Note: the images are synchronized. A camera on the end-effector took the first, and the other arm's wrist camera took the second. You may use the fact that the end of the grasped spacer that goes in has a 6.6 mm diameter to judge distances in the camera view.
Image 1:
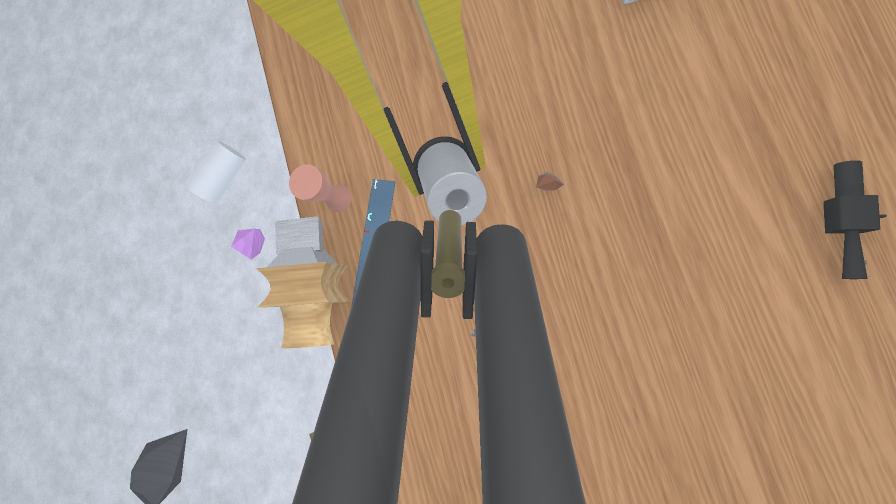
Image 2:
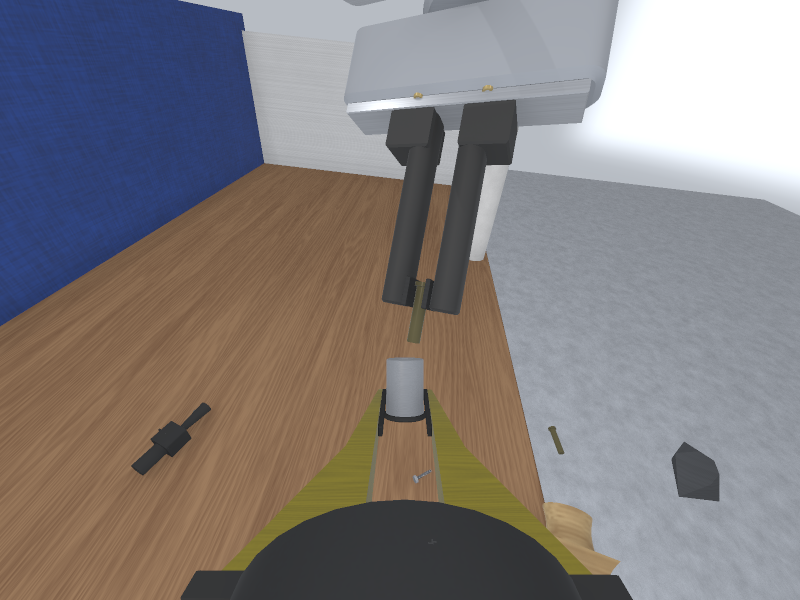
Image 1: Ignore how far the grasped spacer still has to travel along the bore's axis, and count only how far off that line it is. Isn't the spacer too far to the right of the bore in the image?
No

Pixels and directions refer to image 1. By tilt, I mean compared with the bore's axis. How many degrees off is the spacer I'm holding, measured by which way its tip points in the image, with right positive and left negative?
11°

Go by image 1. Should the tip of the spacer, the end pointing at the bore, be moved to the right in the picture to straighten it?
No

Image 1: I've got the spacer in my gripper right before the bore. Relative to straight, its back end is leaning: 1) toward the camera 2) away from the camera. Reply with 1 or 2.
1
